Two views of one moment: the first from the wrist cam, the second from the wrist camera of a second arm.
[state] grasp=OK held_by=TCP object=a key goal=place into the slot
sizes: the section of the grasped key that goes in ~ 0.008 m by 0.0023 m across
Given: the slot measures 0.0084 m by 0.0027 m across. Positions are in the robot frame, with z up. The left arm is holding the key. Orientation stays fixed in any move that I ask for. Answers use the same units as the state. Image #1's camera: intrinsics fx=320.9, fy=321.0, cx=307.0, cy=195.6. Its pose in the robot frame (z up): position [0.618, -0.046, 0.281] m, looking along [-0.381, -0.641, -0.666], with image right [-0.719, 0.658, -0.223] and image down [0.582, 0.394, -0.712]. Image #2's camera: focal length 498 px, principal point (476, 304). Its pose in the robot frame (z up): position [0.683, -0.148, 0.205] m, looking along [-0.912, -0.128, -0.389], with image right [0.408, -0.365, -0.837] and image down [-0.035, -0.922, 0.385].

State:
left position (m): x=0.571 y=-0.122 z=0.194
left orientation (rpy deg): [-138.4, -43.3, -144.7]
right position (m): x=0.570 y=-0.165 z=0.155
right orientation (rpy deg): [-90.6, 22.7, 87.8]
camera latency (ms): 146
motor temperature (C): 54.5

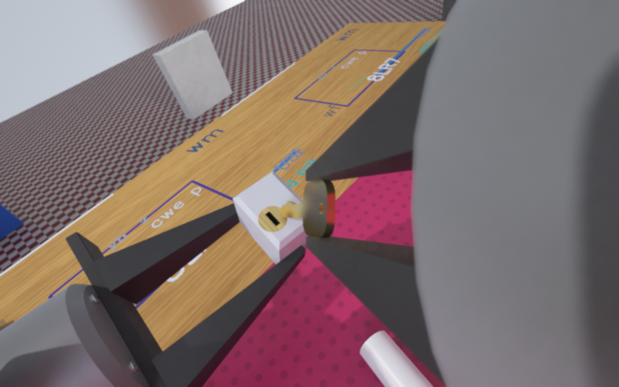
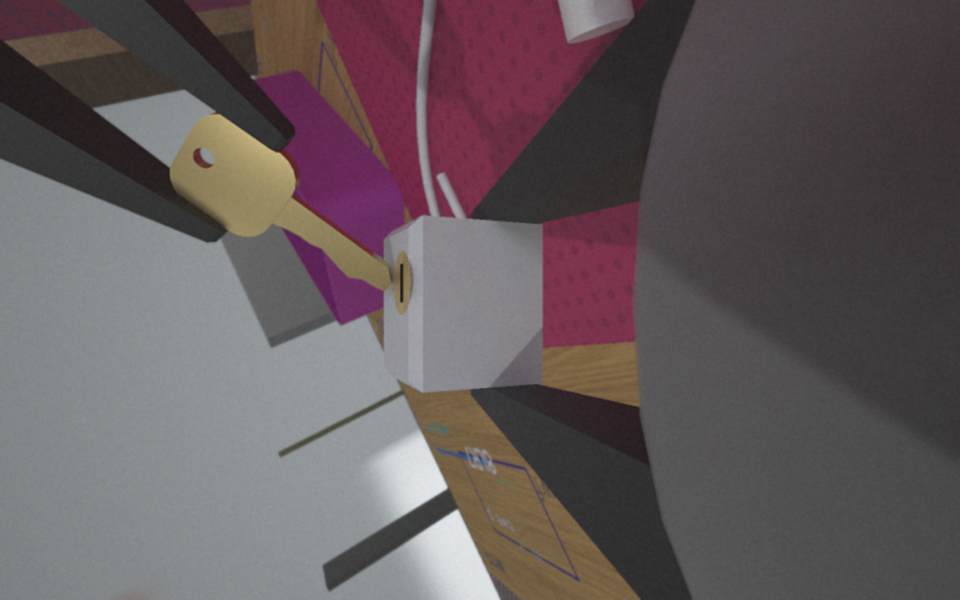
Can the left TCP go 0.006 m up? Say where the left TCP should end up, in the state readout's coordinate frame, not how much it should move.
x=0.571 y=-0.122 z=0.200

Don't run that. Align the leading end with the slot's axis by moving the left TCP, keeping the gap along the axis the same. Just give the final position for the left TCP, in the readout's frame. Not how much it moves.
x=0.578 y=-0.122 z=0.194
